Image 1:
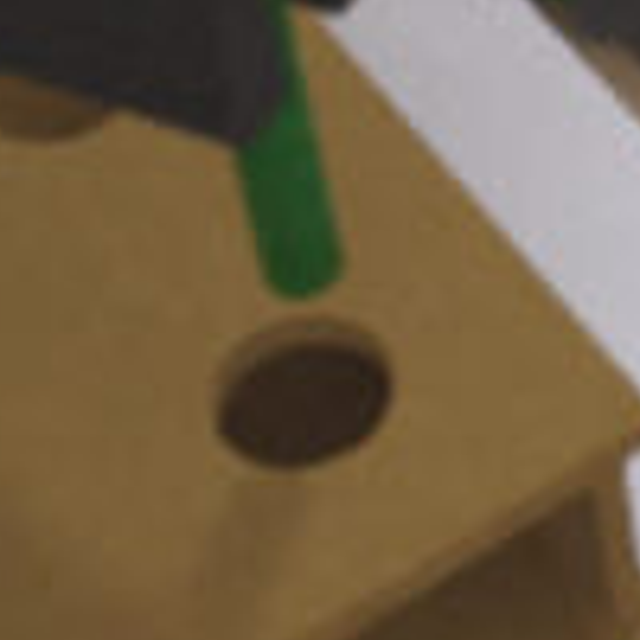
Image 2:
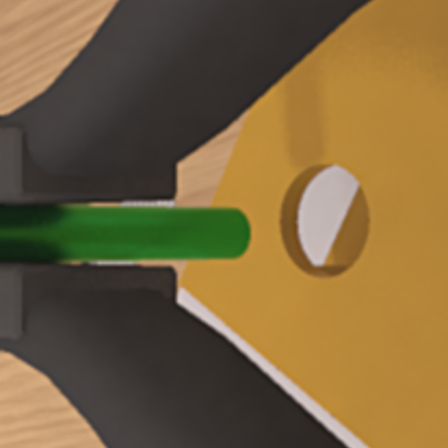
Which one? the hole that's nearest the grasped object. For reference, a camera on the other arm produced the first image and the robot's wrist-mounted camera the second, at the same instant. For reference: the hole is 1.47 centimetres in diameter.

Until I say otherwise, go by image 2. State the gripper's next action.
It's lined up and straight, so guide it straight in.
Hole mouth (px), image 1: (302, 390)
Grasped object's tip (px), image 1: (302, 265)
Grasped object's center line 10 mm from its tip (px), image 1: (283, 181)
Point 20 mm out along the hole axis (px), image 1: (262, 231)
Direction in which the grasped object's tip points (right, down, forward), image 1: [0.06, 0.74, 0.67]
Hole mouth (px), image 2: (323, 221)
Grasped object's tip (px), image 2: (231, 233)
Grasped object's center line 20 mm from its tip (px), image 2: (108, 233)
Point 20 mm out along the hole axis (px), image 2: (211, 220)
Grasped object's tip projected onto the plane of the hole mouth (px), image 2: (312, 233)
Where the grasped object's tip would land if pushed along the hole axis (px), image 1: (330, 381)
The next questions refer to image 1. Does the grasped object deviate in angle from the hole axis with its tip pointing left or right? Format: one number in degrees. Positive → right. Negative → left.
0
